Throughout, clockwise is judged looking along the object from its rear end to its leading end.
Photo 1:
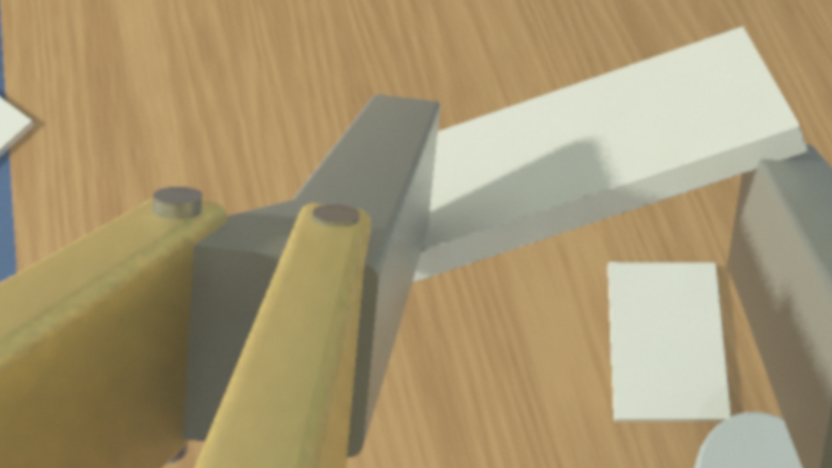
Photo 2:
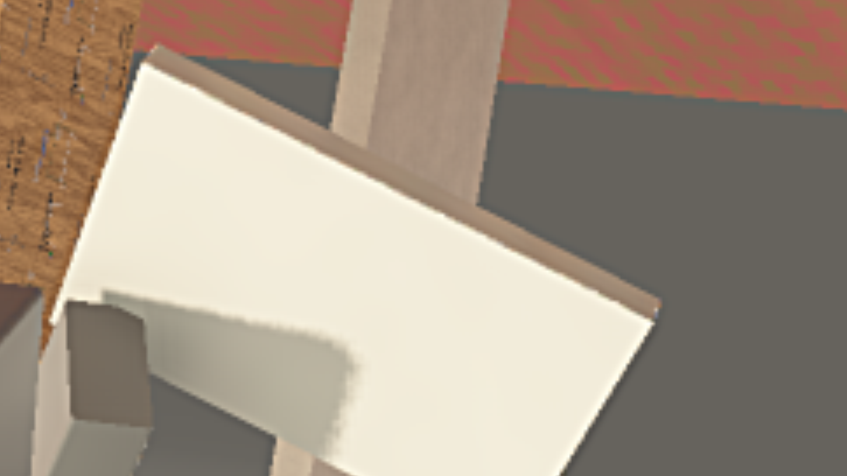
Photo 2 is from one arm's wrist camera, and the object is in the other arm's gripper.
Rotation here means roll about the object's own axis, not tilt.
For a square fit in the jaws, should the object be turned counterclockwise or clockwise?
Clockwise
